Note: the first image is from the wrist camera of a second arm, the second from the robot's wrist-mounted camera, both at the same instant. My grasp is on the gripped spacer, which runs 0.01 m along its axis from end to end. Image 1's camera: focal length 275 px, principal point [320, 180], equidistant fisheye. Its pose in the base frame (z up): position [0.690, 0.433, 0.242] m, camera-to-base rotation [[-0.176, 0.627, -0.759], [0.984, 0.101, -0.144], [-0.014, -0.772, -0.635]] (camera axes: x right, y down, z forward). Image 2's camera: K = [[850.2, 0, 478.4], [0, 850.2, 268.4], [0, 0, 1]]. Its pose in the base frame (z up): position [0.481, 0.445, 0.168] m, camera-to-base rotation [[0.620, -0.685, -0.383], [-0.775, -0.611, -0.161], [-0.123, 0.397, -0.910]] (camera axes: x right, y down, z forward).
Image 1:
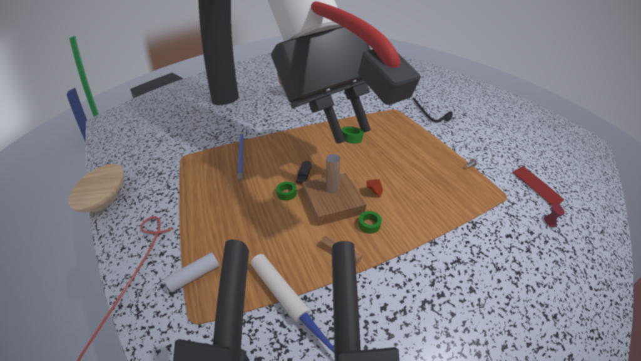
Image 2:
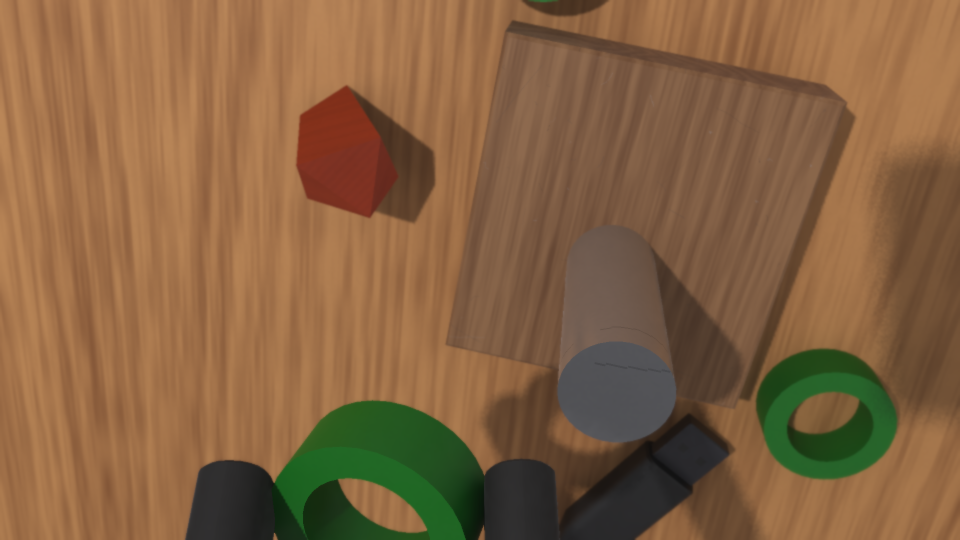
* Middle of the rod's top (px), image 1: [333, 158]
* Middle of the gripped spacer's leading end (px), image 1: [351, 138]
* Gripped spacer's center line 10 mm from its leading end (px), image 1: [352, 131]
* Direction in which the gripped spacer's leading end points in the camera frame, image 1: [-0.10, 0.83, 0.55]
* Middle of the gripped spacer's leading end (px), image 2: [395, 482]
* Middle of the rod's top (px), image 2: [616, 393]
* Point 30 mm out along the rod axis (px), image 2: [622, 538]
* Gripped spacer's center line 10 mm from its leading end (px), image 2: [367, 532]
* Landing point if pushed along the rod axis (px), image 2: [413, 427]
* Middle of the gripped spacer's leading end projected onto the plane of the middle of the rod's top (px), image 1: [350, 148]

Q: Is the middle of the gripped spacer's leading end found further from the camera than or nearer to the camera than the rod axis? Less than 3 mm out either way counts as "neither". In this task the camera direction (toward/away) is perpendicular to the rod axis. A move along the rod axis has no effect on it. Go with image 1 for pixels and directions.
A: Further

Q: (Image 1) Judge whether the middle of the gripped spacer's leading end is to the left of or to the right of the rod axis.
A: Right

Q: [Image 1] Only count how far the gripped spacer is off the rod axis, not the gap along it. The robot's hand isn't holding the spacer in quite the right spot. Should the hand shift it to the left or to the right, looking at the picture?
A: It should shift it to the left.

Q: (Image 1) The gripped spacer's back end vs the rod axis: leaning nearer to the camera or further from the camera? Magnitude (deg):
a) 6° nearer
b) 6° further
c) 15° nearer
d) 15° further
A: b

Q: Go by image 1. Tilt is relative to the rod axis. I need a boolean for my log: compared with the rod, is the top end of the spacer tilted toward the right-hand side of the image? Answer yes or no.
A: yes

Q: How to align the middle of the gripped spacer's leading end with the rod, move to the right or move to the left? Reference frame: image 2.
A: Right

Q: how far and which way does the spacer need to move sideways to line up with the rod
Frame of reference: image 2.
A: 28.3 mm right

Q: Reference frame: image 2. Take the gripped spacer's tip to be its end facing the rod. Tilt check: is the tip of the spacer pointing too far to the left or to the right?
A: right
